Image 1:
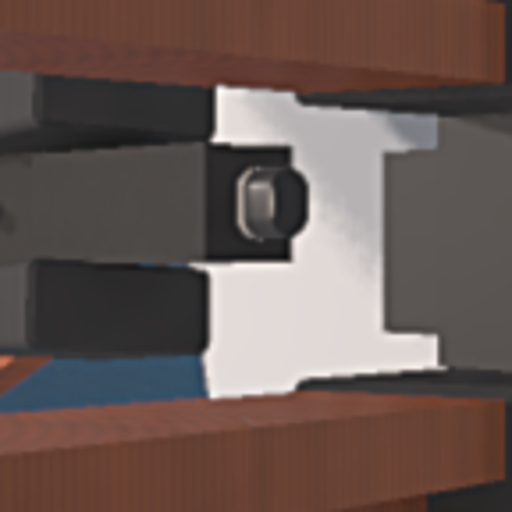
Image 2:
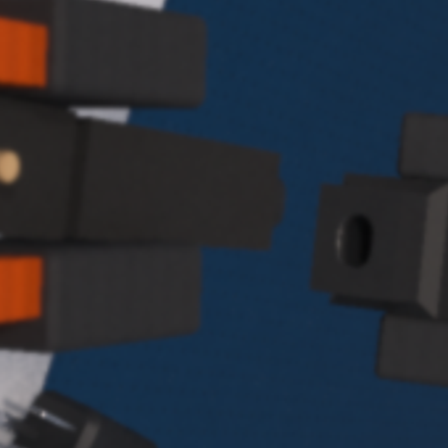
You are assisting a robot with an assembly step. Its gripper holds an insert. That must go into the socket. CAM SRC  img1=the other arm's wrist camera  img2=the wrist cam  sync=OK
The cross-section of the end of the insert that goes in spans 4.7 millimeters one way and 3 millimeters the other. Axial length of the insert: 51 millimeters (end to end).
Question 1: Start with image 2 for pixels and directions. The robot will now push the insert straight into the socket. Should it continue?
Not yet. Shift the insert 2.6 mm down in the image. Then slide it straight in.
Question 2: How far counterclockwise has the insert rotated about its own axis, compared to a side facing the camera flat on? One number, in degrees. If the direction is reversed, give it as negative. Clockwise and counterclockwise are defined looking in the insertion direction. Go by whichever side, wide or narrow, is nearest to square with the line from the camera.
1.1
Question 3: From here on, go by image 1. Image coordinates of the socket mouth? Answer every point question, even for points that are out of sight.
(444, 242)
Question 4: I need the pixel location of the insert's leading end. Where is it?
(290, 202)
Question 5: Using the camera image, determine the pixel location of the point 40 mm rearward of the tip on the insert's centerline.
(34, 210)
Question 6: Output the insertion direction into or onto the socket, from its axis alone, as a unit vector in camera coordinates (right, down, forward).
[0.62, -0.01, -0.78]
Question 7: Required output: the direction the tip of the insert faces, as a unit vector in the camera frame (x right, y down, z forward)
[0.62, -0.01, -0.78]
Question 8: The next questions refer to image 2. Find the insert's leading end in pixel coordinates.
(270, 202)
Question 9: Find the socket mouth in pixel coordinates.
(355, 241)
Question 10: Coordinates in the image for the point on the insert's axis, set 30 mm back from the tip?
(65, 176)
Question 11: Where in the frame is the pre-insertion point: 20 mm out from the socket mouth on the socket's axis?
(253, 231)
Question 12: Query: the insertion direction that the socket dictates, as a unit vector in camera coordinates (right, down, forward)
[0.50, 0.07, 0.86]
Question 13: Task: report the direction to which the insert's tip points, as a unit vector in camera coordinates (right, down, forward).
[0.50, 0.07, 0.86]
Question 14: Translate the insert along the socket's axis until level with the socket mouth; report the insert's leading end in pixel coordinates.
(358, 213)
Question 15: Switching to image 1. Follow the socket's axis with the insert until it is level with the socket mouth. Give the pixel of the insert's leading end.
(443, 197)
